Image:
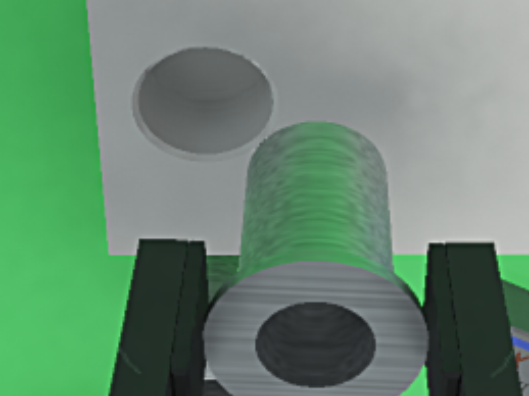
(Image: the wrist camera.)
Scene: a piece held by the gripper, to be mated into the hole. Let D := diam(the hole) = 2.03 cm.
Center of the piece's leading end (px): (316, 179)
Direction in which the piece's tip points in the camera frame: [0.02, -0.58, 0.81]
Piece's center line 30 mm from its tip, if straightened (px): (332, 347)
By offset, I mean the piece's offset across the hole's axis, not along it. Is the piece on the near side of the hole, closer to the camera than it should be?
Yes
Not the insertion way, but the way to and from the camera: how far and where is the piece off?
0.6 mm too close to the camera
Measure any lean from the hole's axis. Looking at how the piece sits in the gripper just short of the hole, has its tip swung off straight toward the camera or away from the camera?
Its tip has swung 4° away from the camera.
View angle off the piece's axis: 37°
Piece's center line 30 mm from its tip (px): (315, 334)
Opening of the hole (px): (205, 106)
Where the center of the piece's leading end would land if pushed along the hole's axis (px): (309, 99)
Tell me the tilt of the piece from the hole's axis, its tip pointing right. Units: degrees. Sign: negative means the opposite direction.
4
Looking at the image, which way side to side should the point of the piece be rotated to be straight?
Left
